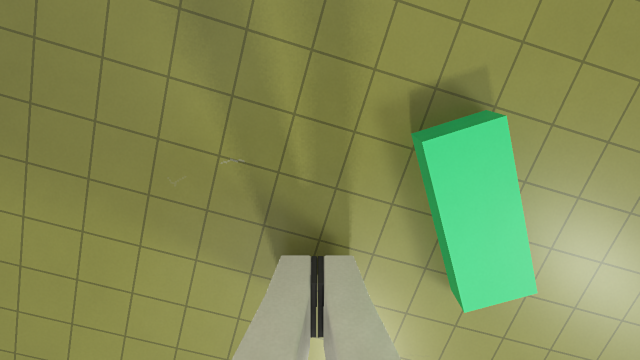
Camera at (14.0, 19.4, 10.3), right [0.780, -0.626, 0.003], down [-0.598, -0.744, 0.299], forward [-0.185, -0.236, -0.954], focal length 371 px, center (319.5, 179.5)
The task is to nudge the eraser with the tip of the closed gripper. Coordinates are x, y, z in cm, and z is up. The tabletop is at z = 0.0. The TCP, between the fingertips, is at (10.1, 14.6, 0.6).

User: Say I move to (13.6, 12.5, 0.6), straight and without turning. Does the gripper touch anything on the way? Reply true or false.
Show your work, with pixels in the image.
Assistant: Path of the gripper's tip: (317, 280) to (452, 265)
Height above the table: 0.6 cm to 0.6 cm
After 2.6 cm, a finger hits the eraser at (451, 257).
Answer: true

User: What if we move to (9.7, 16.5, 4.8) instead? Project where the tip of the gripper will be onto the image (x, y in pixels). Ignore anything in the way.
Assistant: (233, 352)

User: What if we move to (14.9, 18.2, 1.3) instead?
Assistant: (382, 82)
